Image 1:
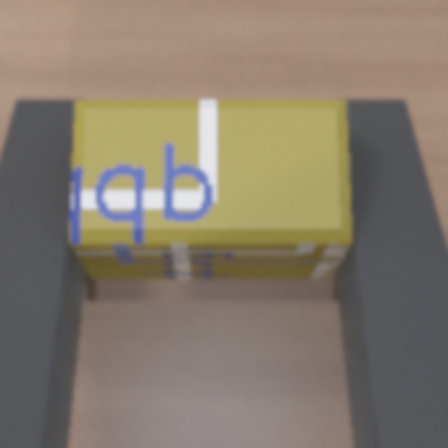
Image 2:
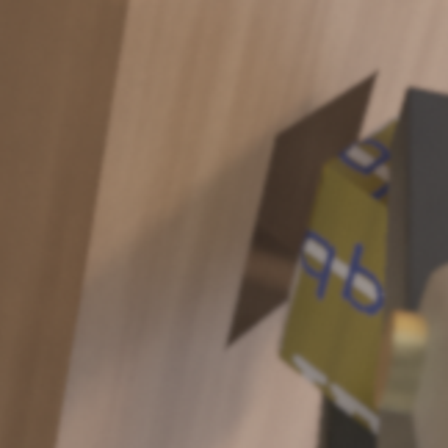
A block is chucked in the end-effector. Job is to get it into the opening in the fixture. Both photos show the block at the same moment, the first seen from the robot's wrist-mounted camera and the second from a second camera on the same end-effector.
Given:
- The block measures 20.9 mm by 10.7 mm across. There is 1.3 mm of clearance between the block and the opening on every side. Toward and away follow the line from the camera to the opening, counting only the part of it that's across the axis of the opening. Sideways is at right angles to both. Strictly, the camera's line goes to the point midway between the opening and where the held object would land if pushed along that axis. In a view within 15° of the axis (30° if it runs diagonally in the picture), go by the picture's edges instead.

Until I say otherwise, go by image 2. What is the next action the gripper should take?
It's lined up and straight, so push it straight in.
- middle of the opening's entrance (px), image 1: (215, 225)
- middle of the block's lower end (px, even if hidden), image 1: (210, 219)
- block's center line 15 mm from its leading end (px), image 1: (210, 188)
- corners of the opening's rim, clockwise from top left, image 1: (90, 152), (339, 152), (345, 301), (85, 301)
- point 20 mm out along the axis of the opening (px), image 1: (215, 185)
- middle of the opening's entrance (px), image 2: (301, 210)
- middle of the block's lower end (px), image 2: (334, 229)
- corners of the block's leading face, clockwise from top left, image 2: (323, 164), (392, 117), (344, 286), (278, 339)
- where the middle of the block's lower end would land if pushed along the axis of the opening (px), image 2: (302, 206)
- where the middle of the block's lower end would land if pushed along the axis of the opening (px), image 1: (210, 225)

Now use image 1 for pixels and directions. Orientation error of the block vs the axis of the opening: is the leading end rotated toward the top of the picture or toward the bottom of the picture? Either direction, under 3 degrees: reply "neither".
neither
